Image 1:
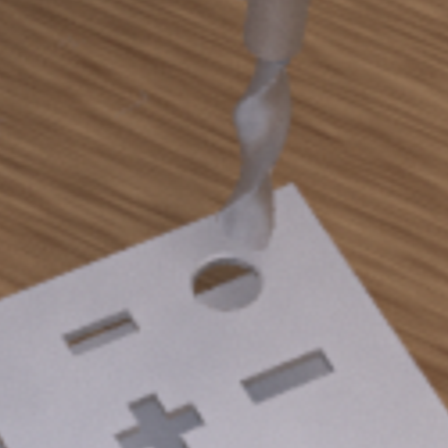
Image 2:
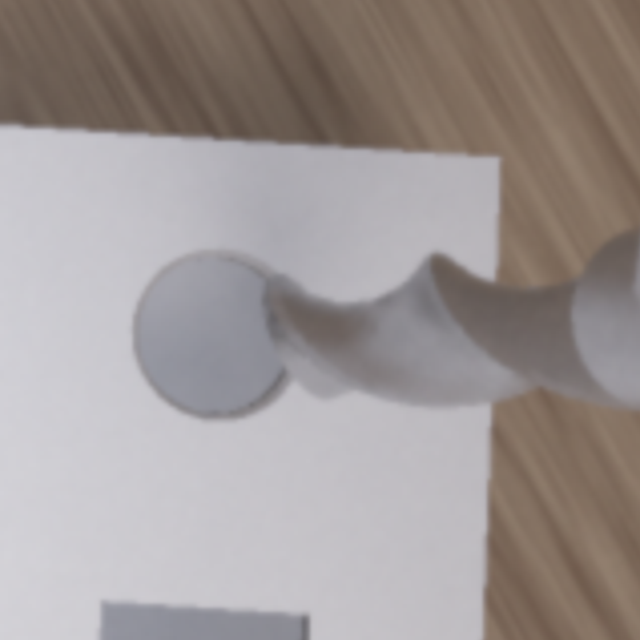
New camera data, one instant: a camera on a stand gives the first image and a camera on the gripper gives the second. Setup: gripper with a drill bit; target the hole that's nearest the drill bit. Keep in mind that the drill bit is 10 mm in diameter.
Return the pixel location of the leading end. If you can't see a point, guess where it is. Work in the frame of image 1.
(243, 236)
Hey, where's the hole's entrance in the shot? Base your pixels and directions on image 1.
(226, 281)
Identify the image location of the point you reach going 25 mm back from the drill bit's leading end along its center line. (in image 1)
(258, 134)
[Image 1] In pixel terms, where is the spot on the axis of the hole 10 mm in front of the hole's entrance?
(225, 246)
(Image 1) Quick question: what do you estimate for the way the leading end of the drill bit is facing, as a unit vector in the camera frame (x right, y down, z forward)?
[-0.12, 0.66, 0.75]
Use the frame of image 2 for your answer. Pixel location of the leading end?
(302, 336)
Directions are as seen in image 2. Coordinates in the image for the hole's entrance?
(218, 334)
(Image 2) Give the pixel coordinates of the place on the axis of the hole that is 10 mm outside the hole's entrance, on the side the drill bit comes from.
(250, 331)
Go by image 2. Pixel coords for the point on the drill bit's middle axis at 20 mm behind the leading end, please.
(429, 330)
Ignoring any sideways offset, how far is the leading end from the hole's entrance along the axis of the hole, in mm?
11.0 mm
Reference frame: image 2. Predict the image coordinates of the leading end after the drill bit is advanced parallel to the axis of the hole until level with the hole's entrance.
(263, 340)
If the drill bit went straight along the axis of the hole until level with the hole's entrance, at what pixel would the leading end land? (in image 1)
(244, 275)
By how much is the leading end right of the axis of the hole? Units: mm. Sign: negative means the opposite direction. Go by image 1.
3.2
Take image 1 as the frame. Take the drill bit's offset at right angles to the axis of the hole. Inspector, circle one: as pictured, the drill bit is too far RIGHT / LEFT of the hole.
Right
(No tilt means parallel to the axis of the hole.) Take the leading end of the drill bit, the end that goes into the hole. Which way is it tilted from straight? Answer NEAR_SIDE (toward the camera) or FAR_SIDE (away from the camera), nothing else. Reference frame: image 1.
NEAR_SIDE
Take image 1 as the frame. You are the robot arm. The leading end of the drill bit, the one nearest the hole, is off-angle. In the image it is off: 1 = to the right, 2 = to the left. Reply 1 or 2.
2
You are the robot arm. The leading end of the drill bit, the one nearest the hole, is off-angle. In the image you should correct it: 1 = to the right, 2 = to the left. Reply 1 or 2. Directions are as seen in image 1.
1
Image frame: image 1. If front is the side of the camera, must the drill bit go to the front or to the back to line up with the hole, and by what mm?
To the front, 1.3 mm.
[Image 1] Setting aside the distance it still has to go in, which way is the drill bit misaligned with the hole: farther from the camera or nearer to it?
Farther
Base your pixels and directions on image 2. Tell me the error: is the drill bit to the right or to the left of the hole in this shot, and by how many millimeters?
To the right, 3.4 millimeters
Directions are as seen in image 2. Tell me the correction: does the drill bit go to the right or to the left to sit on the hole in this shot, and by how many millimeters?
To the left, 3.4 millimeters
